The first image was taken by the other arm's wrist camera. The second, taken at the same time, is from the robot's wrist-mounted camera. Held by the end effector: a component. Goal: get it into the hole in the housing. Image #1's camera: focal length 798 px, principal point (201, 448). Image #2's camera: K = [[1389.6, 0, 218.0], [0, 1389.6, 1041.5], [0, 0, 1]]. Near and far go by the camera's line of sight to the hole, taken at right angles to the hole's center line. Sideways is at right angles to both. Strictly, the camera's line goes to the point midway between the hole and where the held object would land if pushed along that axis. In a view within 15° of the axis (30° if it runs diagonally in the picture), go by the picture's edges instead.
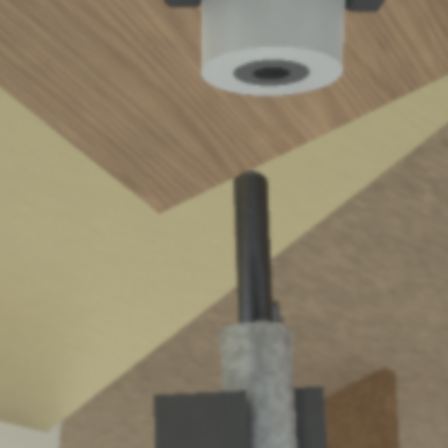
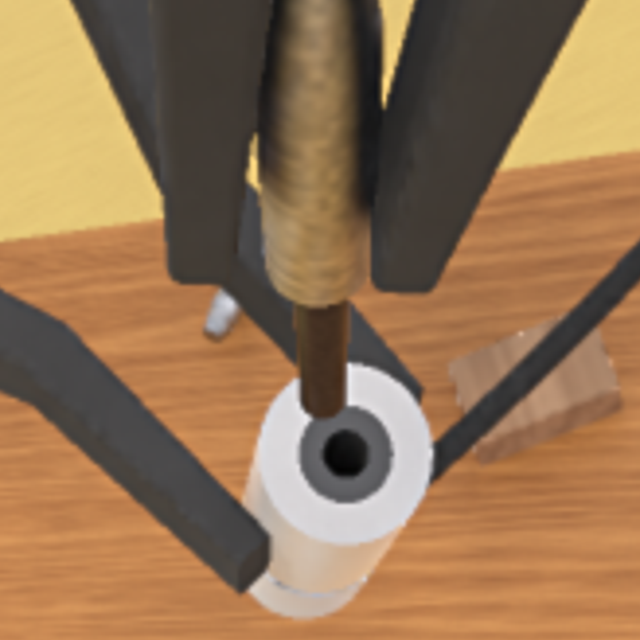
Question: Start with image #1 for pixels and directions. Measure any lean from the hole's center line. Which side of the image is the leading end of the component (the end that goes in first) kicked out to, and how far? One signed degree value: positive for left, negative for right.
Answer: 3°
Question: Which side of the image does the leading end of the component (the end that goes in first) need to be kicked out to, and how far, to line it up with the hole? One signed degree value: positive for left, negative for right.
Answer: -3°
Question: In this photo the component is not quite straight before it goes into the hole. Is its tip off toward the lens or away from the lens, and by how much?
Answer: Away from the lens, 14°
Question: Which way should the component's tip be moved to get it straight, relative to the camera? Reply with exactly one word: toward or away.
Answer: toward
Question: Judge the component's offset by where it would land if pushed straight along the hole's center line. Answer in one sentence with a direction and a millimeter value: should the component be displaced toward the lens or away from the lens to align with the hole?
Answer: It should be displaced 3.0 mm away from the lens.
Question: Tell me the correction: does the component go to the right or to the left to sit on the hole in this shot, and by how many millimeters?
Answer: To the right, 2.2 millimeters
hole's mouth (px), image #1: (271, 73)
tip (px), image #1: (250, 176)
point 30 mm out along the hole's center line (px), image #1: (266, 337)
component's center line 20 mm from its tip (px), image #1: (256, 349)
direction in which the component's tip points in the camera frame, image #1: [-0.03, -0.99, 0.12]
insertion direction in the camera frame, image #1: [0.01, -0.99, -0.12]
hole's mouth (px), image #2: (345, 454)
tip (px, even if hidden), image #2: (323, 400)
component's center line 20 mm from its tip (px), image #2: (320, 234)
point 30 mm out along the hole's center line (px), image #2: (412, 310)
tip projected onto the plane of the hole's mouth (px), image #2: (305, 450)
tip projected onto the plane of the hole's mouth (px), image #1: (251, 63)
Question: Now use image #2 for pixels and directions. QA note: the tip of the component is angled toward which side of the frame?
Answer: Right
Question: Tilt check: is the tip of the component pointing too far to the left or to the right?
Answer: right
